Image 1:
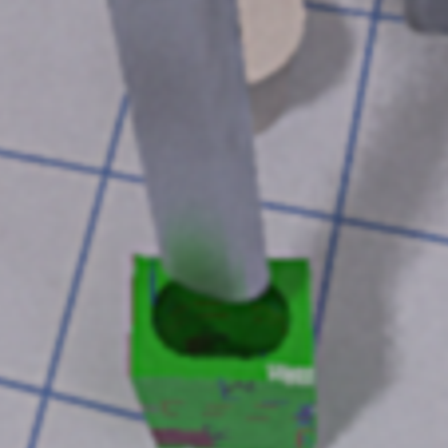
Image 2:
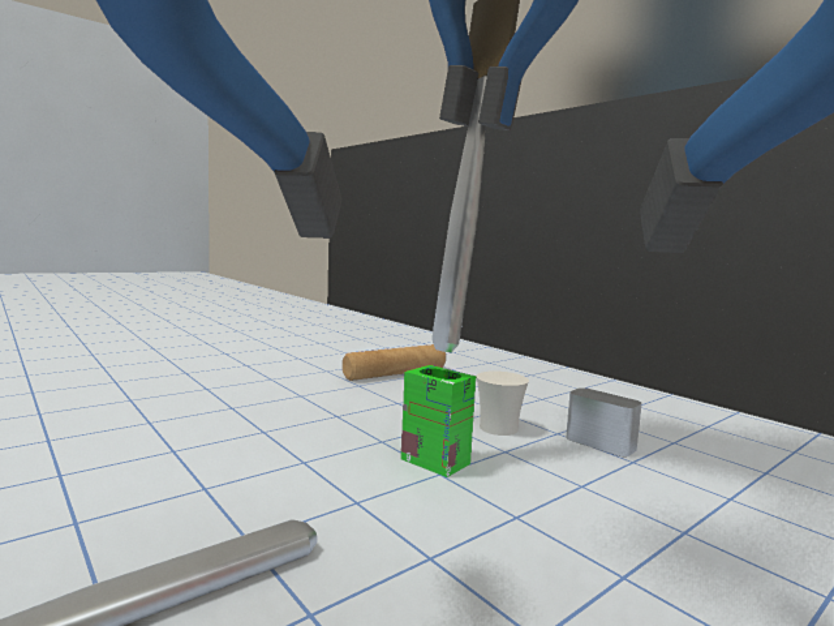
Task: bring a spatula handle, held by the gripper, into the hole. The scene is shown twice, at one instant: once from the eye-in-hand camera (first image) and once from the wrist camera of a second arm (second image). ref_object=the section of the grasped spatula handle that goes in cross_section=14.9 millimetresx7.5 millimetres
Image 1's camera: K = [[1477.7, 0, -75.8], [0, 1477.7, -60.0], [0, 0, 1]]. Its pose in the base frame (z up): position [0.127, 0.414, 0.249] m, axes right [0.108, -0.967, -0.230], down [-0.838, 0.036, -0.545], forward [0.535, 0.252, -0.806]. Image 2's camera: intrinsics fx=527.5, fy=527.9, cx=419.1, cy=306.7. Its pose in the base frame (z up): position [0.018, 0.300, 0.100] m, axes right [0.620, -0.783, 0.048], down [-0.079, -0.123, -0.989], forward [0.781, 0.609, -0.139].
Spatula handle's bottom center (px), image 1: [216, 281]
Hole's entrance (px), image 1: [219, 316]
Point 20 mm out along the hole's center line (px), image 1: [209, 264]
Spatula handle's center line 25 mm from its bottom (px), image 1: [199, 177]
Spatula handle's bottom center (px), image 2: [443, 351]
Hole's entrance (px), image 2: [440, 373]
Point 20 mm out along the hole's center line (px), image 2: [442, 328]
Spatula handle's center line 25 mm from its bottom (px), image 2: [452, 293]
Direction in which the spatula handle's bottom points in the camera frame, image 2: [-0.15, 0.99, -0.01]
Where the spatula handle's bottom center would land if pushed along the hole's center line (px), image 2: [442, 373]
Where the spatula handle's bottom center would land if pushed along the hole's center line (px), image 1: [221, 306]
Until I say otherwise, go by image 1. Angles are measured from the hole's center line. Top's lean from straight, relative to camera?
10° away from the camera.
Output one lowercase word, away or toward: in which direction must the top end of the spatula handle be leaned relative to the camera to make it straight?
toward
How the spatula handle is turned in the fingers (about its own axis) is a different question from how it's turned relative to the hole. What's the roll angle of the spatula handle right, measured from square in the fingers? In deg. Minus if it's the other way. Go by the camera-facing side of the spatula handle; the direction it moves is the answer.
-21
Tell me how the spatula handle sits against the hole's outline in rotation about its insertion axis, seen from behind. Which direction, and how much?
Clockwise, 19 degrees
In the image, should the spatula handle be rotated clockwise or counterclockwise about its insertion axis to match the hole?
counterclockwise
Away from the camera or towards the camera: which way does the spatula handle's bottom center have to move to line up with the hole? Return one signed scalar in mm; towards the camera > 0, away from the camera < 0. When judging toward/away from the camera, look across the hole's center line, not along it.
1.3
